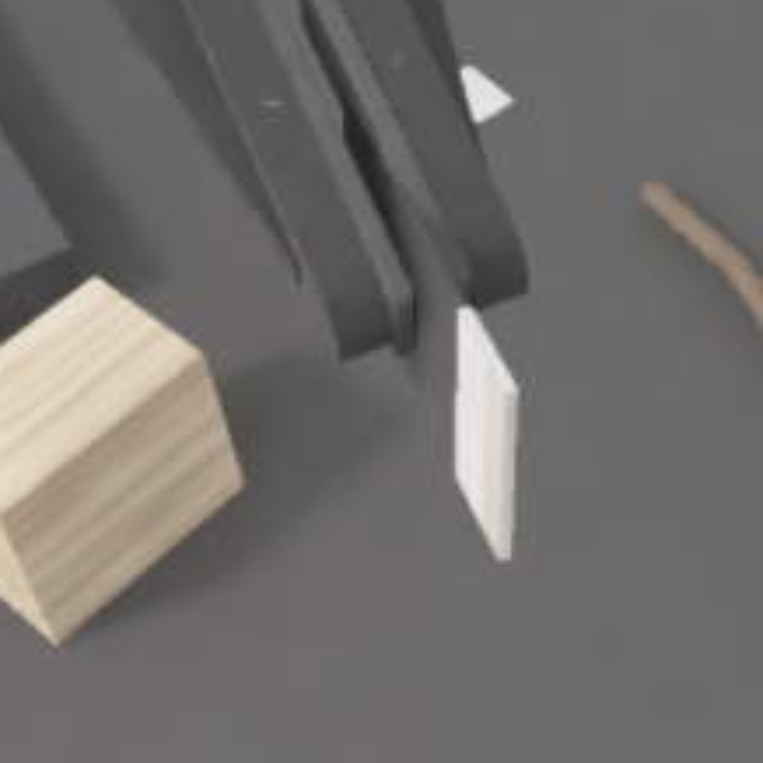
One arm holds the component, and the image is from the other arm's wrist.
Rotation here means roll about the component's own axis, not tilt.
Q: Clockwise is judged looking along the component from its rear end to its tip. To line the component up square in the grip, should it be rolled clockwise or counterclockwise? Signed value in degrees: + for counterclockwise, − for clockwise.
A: -11
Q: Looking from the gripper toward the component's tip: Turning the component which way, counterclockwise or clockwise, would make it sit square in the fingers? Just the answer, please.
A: clockwise
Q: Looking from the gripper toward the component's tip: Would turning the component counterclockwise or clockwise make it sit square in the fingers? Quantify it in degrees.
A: clockwise, 11°
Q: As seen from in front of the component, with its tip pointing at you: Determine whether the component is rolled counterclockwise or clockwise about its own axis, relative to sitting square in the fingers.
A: clockwise
